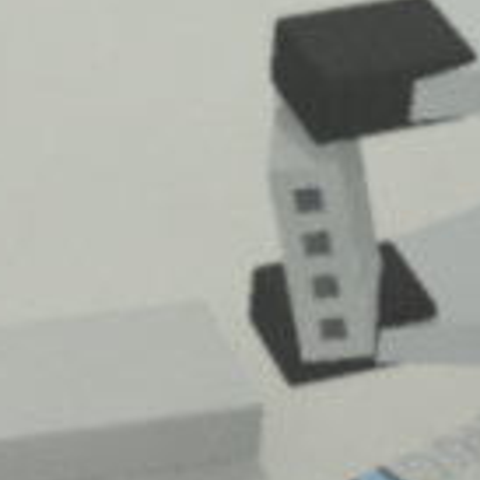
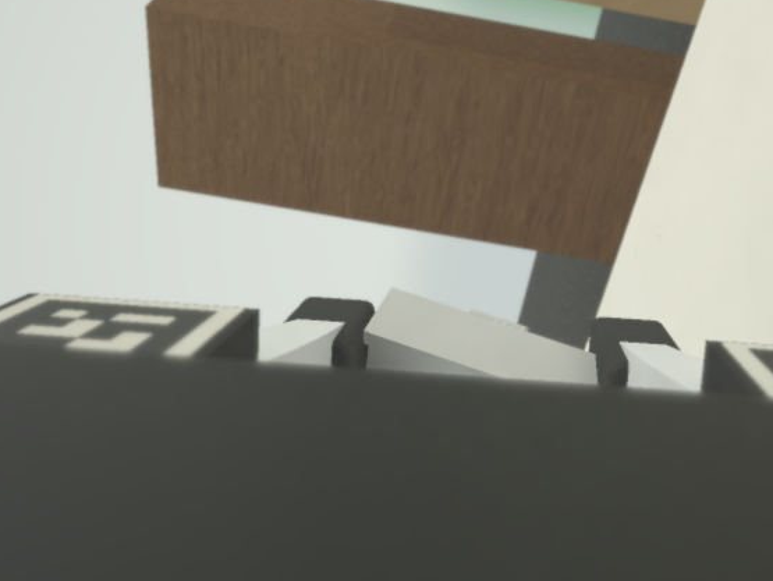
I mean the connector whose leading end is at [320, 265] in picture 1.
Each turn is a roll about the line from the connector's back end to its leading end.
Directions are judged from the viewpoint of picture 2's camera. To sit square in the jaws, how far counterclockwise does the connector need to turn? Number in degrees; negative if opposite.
14
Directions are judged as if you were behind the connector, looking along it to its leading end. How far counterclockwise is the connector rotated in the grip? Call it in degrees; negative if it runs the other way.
-14
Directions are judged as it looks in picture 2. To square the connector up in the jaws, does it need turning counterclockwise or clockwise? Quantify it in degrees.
counterclockwise, 14°
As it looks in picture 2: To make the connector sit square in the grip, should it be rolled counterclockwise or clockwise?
counterclockwise
